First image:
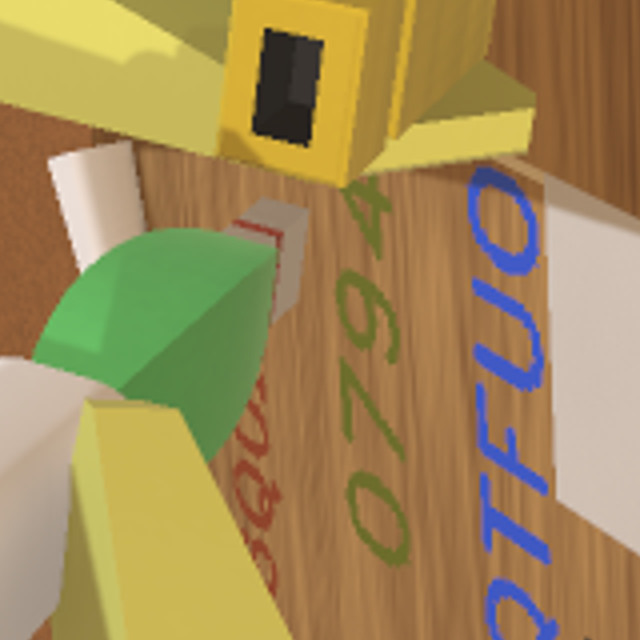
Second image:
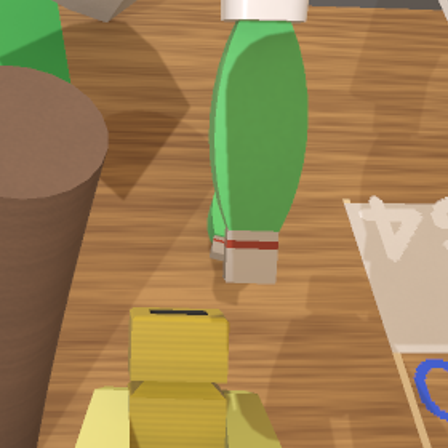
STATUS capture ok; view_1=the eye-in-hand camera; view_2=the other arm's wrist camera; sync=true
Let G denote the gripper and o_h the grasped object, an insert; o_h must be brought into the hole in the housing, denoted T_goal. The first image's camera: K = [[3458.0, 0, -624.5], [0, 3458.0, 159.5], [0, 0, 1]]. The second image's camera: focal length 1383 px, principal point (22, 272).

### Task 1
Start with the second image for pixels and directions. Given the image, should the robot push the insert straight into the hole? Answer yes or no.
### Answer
No. Shift the insert 6.7 mm to the left and 2.4 mm toward the viewer. Then slide it straight in.
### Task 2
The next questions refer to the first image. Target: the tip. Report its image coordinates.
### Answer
(281, 247)
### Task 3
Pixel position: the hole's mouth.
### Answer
(286, 87)
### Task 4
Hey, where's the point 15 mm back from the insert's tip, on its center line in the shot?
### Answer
(151, 362)
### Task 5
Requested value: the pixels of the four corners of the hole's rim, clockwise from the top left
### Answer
(263, 27), (324, 40), (309, 148), (250, 133)
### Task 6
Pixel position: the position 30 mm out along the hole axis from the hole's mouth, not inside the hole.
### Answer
(27, 309)
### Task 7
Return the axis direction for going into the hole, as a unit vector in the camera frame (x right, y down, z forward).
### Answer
[0.56, -0.32, 0.76]
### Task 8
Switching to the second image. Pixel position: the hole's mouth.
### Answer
(178, 312)
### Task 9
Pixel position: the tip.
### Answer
(248, 281)
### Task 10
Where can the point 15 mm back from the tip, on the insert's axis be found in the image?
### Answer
(257, 127)
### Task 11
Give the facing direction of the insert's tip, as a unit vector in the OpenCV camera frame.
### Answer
[-0.03, 0.99, 0.15]
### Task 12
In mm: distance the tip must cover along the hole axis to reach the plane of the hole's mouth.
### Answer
3.0 mm
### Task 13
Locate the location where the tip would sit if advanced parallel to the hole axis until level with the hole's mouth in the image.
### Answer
(247, 311)
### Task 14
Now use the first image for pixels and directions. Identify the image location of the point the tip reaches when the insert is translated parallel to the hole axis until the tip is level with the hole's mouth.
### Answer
(303, 226)
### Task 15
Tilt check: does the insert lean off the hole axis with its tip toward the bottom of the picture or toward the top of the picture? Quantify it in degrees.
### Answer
0.6° up
